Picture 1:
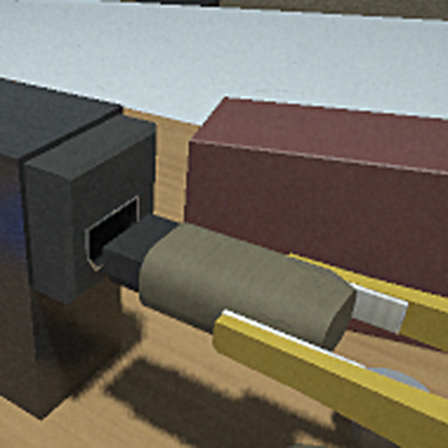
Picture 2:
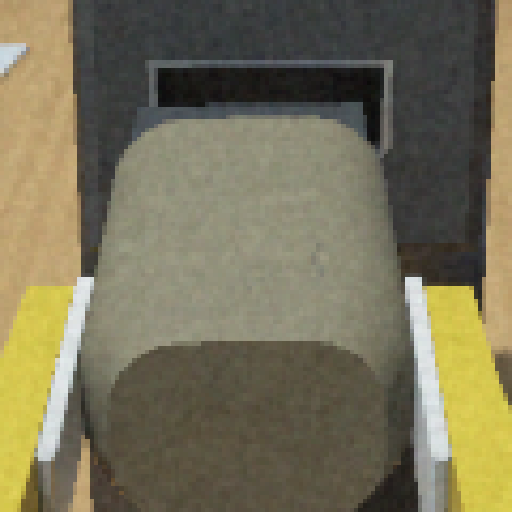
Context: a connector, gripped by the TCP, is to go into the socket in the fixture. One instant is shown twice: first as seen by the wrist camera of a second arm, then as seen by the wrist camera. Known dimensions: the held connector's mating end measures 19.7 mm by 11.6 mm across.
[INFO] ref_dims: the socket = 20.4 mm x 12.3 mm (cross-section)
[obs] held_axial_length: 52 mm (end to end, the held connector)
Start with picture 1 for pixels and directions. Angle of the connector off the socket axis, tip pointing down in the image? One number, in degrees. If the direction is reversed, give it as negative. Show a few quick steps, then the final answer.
Tip at [126, 249]
50 mm back along its center line: [328, 325]
If it were straight, that would be at [328, 326]
The difference has a component of 0.9 px up in the image
At about 4.94 px/mm, that's 0.9 / 4.94 = 0.2 mm
Its back end leans asin(0.2 / 50) = 0° that way
So: 0
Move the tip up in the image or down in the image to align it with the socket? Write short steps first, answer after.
Tip at [126, 249], socket at [113, 235]
Gap along the axis ≈ 5.2 mm
Pushed straight in, it lands at [109, 242]
Its miss has a component of 8.6 px down in the image
Scale that way ≈ 3.98 px/mm
Offset = 8.6 / 3.98 = 2.2 mm
So: up
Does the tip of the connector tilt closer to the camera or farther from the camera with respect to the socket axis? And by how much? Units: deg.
0°
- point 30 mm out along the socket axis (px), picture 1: [220, 275]
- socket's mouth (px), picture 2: [270, 132]
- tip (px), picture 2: [250, 166]
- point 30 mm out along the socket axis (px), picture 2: [269, 257]
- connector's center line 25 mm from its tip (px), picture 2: [249, 275]
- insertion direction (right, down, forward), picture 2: [0.00, -0.40, 0.92]
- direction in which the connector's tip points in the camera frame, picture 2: [-0.01, -0.39, 0.92]
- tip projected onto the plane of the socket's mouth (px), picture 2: [251, 147]
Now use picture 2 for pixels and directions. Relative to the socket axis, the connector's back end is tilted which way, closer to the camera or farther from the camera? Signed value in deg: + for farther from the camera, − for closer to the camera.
0
